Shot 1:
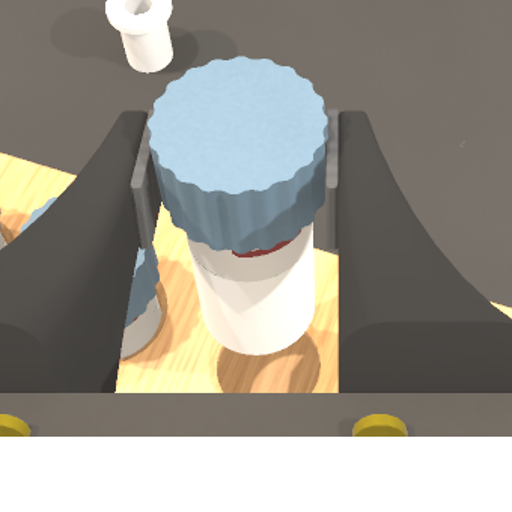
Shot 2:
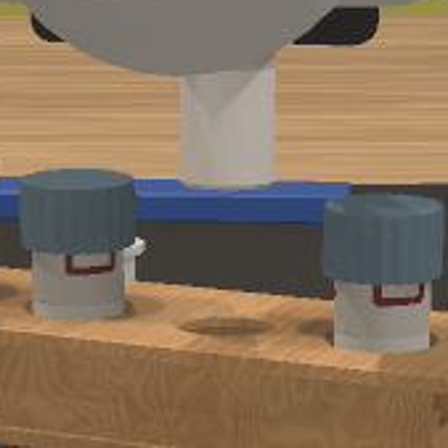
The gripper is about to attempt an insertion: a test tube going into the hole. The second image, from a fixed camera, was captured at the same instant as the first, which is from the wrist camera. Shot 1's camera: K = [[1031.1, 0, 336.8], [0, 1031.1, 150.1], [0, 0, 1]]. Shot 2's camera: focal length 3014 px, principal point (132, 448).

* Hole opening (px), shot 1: (268, 362)
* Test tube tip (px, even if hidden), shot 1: (258, 307)
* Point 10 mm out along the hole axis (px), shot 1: (265, 341)
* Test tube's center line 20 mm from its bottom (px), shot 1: (251, 241)
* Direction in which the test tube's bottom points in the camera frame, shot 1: [0.00, 0.62, 0.78]
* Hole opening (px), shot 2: (226, 322)
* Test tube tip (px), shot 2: (226, 185)
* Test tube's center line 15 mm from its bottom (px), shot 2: (227, 111)
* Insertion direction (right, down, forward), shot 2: [0.01, 0.96, 0.28]
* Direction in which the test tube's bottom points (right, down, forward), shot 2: [0.00, 0.98, 0.21]
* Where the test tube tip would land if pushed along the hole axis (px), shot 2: (226, 324)
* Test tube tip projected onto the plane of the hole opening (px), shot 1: (268, 372)
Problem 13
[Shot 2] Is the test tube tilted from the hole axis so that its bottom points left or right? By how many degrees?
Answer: 1° left
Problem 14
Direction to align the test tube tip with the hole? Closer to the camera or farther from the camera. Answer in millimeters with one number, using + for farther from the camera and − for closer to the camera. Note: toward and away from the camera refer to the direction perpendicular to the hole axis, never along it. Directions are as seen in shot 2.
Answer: 2
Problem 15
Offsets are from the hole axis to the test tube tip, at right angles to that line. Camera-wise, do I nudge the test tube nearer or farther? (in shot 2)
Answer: farther
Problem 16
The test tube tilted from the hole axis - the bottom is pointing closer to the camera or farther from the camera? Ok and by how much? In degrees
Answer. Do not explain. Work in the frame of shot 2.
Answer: 4° closer
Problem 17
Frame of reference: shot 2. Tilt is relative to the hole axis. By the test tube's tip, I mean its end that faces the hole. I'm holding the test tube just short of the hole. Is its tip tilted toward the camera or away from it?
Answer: Toward the camera.
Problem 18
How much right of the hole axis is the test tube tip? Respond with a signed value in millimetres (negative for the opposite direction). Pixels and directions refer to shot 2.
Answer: 0
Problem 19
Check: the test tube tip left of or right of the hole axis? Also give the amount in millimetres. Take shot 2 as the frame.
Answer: 0 mm
